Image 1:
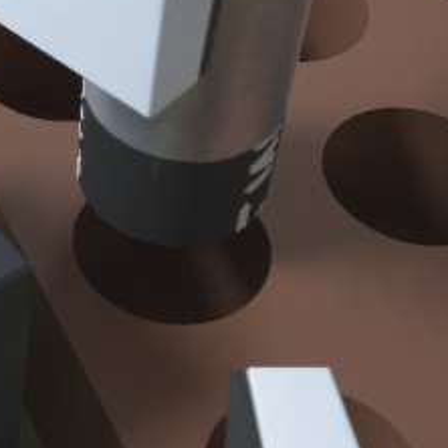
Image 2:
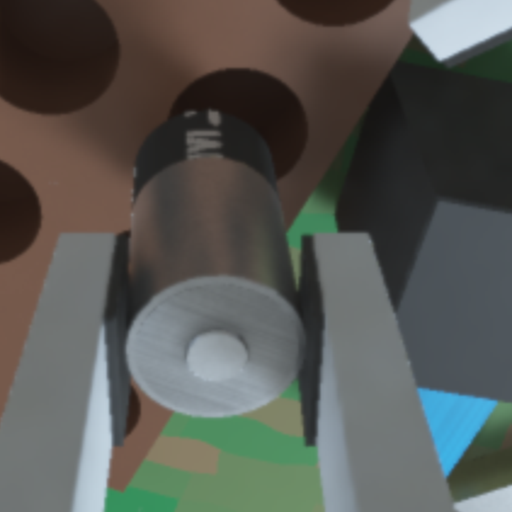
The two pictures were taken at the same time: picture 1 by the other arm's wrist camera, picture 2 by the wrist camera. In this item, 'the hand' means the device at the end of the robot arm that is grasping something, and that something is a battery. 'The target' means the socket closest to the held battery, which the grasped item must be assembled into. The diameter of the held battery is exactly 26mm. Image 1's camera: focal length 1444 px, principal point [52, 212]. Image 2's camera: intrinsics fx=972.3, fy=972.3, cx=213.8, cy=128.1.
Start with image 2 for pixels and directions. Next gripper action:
Swing the battery's back end 3° left, pivoting on its tip. Shift the battery 6.4 mm right and 5.6 mm to the near side. Then push it straight in.
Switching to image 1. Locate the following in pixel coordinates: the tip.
[172, 172]
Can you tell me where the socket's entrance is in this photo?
[172, 244]
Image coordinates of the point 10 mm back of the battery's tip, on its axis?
[180, 122]
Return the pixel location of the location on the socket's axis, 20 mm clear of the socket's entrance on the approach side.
[192, 141]
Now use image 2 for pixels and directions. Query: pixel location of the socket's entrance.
[237, 132]
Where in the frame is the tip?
[203, 171]
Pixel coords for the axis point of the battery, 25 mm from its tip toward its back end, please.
[209, 249]
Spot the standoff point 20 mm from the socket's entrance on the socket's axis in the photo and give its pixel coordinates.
[239, 187]
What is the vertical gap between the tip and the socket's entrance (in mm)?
5.0
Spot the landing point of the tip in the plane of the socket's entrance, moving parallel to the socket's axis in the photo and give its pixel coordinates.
[203, 158]
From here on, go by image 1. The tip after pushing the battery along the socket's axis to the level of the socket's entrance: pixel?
[168, 197]
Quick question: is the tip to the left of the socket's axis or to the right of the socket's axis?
left
